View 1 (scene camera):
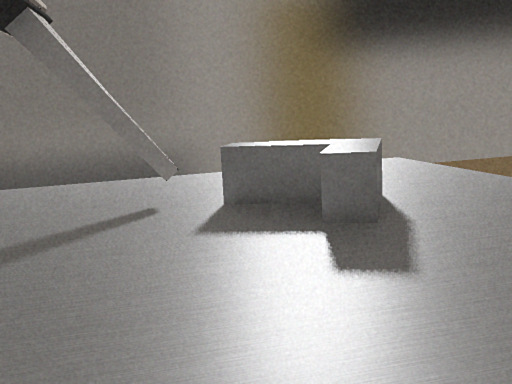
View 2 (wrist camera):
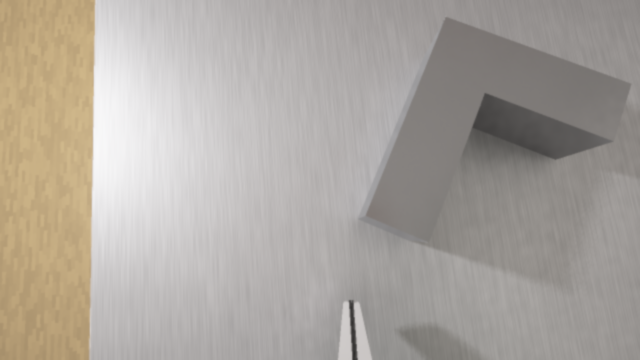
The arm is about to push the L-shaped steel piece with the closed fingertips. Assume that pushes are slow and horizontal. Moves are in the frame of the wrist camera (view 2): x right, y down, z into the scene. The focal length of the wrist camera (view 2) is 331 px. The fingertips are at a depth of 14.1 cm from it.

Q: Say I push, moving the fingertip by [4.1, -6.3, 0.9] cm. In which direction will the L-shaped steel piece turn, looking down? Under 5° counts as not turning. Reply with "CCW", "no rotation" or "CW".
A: no rotation

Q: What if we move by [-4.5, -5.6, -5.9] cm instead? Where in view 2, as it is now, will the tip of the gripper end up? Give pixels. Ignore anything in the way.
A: [192, 172]

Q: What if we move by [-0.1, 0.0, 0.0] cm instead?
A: [347, 308]

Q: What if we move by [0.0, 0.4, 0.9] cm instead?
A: [348, 308]

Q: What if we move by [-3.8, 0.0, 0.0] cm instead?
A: [261, 308]
